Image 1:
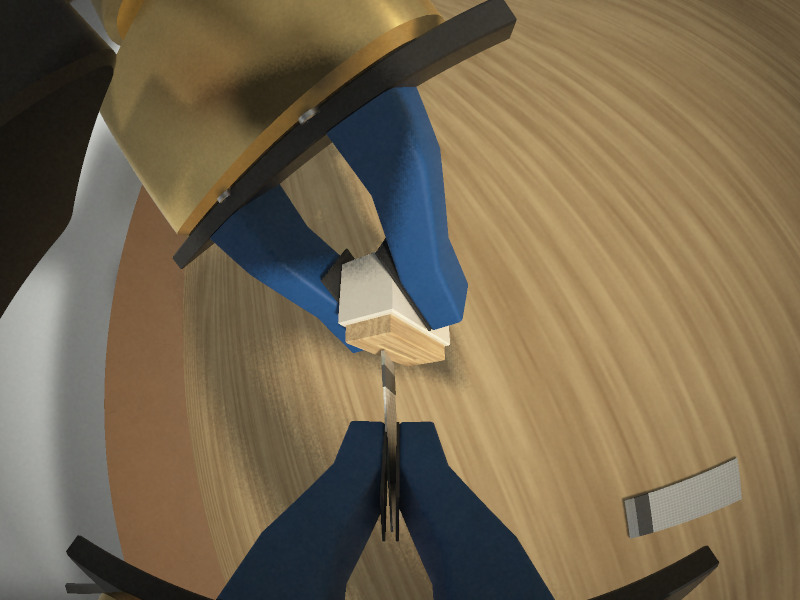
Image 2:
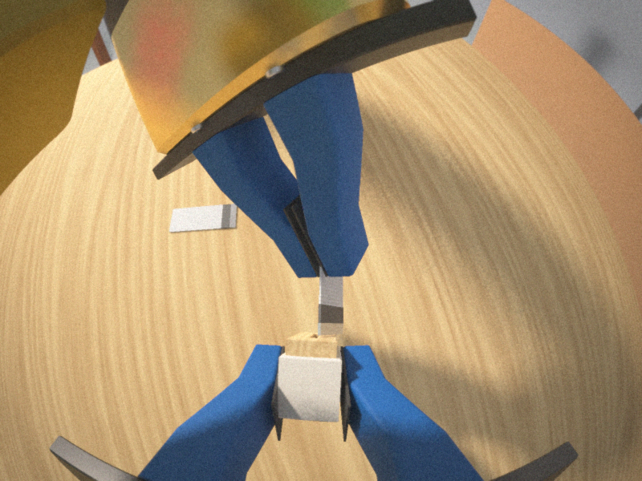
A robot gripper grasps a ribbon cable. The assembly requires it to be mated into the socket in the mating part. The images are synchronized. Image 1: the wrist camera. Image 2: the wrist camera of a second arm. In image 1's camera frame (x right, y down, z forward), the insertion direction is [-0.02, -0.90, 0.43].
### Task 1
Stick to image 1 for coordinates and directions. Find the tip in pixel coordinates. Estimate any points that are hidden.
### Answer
x=388, y=358
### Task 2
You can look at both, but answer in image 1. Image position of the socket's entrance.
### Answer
x=400, y=353
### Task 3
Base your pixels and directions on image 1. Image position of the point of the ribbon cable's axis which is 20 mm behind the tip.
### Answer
x=391, y=425
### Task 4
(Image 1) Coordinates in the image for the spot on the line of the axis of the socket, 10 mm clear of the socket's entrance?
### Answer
x=400, y=387
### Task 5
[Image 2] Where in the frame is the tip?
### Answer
x=331, y=334
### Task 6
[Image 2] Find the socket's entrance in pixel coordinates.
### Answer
x=315, y=335
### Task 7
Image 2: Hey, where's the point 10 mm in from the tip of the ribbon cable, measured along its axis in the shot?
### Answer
x=332, y=305
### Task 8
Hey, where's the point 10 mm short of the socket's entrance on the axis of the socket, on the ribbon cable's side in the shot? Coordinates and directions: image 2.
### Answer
x=317, y=306
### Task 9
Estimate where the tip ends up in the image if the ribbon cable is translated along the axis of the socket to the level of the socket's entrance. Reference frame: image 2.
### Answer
x=331, y=335
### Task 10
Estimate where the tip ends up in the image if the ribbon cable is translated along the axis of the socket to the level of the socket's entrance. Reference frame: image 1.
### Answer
x=388, y=357
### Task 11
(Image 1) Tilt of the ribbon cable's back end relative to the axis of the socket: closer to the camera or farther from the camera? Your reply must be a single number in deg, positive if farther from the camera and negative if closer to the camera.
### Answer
1
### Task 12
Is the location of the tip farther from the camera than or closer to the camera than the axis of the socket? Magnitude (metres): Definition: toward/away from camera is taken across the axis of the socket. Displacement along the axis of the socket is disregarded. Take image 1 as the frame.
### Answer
0.004 m farther
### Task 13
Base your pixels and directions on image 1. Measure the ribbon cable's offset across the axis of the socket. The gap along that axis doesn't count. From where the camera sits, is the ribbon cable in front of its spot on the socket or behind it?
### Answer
behind
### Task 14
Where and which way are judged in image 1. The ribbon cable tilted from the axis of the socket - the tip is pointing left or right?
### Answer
left
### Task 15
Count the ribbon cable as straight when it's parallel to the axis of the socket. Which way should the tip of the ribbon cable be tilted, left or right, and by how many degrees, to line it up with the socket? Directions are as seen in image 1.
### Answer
Right, 2 degrees
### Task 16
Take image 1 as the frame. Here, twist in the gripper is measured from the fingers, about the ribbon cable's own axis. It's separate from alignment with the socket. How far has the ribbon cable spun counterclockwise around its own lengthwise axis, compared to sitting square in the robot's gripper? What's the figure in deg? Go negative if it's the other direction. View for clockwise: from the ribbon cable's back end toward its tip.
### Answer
8
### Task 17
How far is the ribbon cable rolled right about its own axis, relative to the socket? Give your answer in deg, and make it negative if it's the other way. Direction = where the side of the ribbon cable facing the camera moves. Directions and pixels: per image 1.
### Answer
24
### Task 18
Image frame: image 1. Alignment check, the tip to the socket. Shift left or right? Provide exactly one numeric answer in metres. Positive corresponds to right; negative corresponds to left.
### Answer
0.003
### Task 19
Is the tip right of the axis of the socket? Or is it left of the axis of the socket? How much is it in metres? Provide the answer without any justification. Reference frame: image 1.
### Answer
0.003 m left
